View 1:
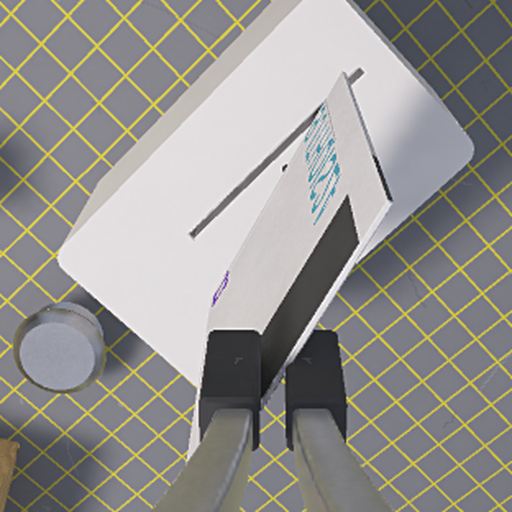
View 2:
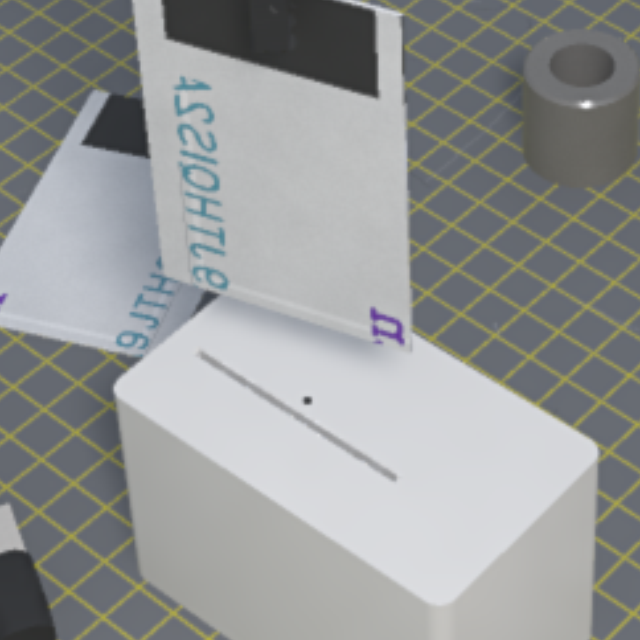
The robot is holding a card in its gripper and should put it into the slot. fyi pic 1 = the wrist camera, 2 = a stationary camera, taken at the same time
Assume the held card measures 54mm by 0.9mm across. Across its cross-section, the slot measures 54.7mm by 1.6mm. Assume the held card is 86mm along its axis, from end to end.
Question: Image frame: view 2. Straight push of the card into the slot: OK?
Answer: Not yet. Turn the card 16° clockwise, as seen from its tail end. Then push it straight in.

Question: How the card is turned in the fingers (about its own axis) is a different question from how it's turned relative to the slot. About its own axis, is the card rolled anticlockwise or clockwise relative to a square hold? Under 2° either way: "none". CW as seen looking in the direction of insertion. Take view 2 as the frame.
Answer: clockwise
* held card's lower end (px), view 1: (275, 191)
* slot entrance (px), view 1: (274, 156)
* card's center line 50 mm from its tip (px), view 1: (275, 280)
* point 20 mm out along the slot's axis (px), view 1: (274, 180)
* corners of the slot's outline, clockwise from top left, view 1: (191, 232), (357, 69), (362, 75), (196, 236)
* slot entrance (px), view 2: (294, 412)
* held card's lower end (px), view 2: (286, 313)
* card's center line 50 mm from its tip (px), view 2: (272, 126)
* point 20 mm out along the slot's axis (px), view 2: (289, 345)
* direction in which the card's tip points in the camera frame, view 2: [0.02, 0.75, 0.66]
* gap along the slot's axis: 29.1 mm
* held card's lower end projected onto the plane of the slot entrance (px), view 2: (293, 411)
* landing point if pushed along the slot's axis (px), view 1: (275, 155)
